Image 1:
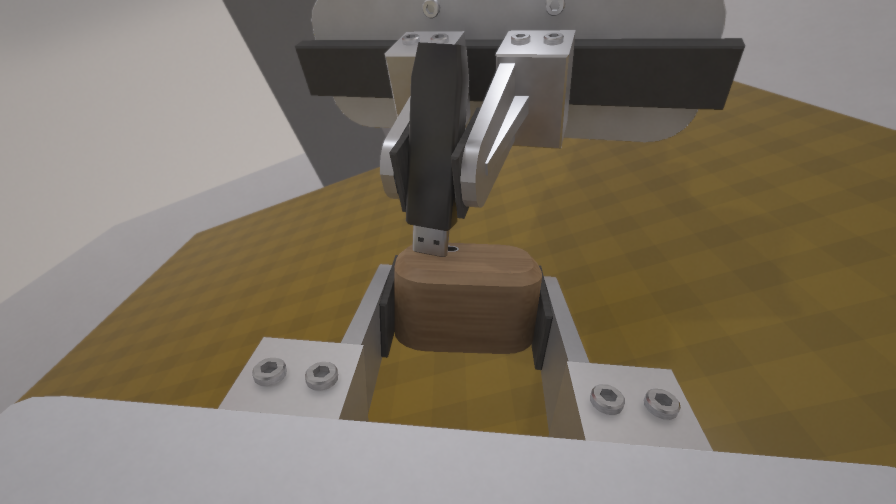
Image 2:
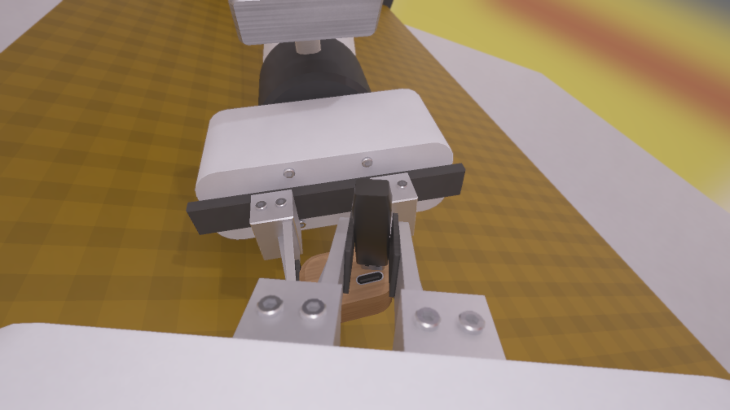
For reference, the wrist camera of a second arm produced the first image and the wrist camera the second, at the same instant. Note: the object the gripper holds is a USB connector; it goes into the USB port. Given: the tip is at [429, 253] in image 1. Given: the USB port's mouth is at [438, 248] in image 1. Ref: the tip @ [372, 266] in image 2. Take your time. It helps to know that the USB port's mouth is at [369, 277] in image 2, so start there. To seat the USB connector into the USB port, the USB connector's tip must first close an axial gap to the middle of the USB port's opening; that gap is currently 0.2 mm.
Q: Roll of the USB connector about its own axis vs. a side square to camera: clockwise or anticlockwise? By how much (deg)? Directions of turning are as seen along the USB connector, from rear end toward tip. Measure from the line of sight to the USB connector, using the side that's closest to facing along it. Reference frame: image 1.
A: clockwise, 19°
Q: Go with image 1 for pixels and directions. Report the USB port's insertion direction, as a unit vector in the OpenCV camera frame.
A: [-0.05, 0.92, 0.38]
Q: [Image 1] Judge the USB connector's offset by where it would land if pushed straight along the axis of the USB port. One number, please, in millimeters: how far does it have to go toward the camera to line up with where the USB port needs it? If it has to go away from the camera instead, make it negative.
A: -3.6 mm
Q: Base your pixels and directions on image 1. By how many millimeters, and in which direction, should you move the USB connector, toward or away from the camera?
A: 3.6 mm away from the camera
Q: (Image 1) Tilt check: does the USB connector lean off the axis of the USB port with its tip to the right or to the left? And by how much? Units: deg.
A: left, 1°
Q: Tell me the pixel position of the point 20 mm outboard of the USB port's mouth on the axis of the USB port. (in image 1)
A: [442, 162]
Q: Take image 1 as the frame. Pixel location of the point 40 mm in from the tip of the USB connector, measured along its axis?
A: [441, 60]
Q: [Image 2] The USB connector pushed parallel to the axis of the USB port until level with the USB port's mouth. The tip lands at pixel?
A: [372, 267]
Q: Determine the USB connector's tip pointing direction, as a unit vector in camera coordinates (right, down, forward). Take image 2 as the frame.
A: [0.02, 0.60, 0.80]
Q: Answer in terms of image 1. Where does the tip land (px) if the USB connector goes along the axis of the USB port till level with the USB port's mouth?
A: [429, 254]
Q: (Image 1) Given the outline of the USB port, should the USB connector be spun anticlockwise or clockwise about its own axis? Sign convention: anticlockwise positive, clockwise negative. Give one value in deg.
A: 19
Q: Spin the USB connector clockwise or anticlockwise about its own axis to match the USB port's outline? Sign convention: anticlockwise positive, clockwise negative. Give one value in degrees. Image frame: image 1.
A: 19
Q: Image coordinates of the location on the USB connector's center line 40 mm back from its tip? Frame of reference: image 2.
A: [372, 194]
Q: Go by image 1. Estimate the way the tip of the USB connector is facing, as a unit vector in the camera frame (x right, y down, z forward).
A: [-0.07, 0.92, 0.38]
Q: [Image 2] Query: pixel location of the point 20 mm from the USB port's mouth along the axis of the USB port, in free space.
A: [370, 247]
